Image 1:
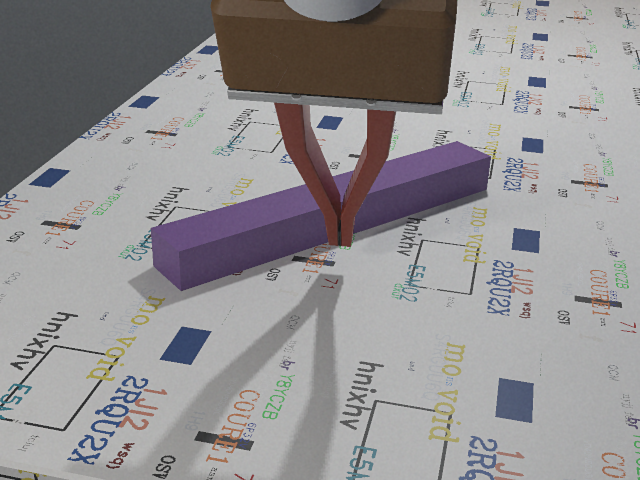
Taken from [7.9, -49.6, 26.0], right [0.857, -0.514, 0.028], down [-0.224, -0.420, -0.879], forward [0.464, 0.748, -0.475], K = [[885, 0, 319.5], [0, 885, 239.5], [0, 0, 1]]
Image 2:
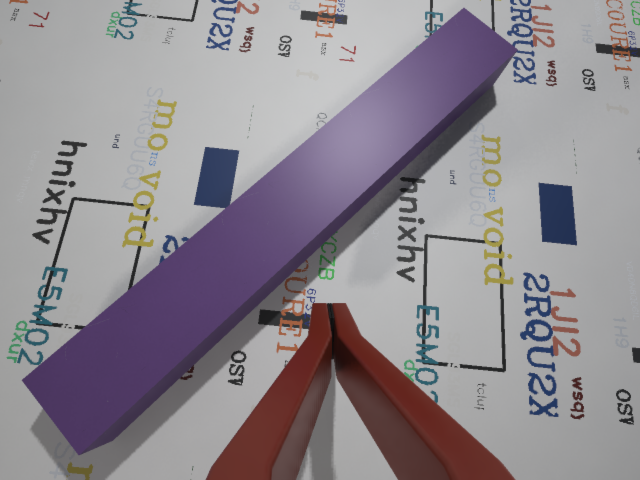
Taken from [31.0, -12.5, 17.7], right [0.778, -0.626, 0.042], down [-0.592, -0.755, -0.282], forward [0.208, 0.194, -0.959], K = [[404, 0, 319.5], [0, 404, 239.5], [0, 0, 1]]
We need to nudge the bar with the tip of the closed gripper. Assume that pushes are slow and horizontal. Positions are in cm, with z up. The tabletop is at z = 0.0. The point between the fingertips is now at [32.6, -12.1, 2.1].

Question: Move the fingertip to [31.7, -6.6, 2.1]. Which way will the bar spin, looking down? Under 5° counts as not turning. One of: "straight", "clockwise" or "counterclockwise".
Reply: clockwise

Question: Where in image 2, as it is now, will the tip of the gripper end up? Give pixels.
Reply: [225, 229]
